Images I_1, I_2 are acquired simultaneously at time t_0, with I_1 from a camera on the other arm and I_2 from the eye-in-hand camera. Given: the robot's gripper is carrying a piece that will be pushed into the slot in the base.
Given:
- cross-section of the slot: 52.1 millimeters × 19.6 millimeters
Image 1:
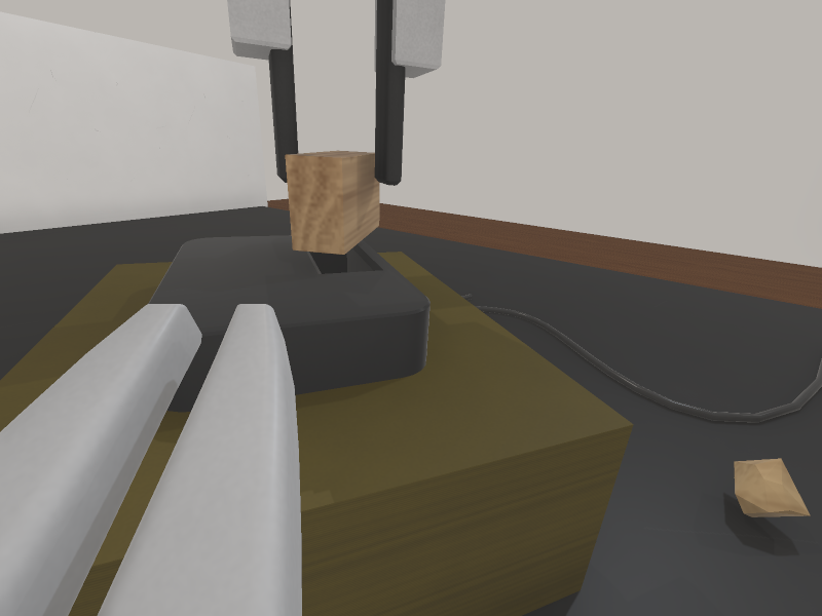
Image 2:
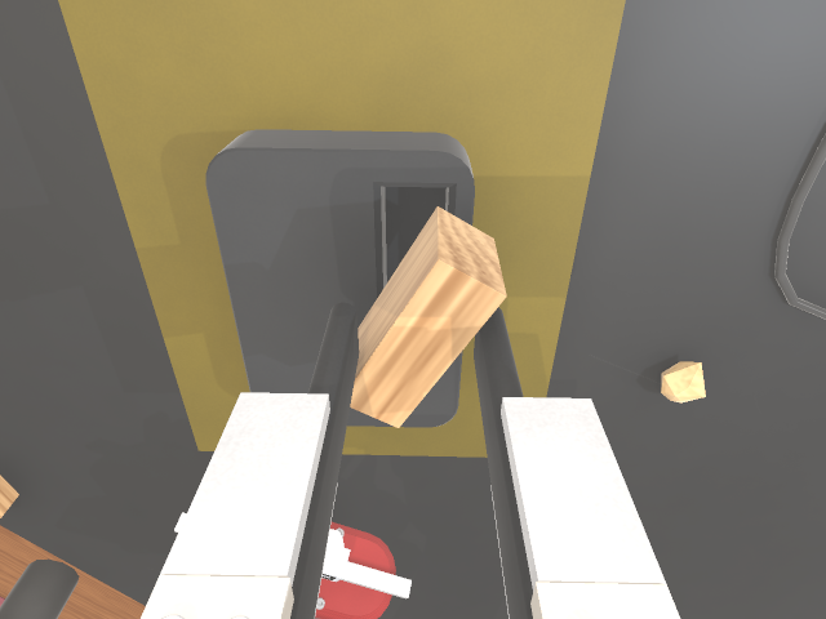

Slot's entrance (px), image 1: (336, 252)
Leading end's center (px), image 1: (341, 236)
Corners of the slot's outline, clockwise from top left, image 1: (304, 239), (346, 238), (376, 269), (323, 272)
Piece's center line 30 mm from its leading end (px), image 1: (339, 157)
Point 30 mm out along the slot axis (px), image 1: (334, 176)
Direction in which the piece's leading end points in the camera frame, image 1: [-0.05, 0.91, 0.40]
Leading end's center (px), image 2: (419, 290)
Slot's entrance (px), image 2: (413, 270)
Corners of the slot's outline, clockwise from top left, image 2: (380, 188), (449, 190), (441, 339), (384, 338)
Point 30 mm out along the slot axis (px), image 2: (411, 324)
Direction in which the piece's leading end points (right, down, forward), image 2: [0.03, -0.56, 0.83]
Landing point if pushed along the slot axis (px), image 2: (419, 278)
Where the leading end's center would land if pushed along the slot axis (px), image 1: (342, 254)
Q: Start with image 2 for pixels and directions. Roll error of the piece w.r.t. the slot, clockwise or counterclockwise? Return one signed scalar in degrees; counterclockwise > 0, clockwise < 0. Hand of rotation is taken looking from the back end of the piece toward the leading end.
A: -30
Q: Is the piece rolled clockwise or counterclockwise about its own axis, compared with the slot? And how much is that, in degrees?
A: Clockwise, 30°
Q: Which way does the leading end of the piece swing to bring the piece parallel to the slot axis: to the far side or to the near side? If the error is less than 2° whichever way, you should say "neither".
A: neither
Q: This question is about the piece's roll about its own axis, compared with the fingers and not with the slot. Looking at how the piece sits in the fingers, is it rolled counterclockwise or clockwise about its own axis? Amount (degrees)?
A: Clockwise, 30°
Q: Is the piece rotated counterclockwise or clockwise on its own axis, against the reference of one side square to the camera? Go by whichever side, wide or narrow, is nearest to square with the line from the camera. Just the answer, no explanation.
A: Clockwise
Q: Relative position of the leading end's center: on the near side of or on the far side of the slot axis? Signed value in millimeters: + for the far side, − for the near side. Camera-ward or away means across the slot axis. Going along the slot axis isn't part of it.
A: 2.6
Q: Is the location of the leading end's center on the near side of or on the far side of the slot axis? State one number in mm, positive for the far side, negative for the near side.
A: 2.6
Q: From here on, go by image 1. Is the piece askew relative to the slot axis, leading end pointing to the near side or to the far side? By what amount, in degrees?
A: Far side, 1°
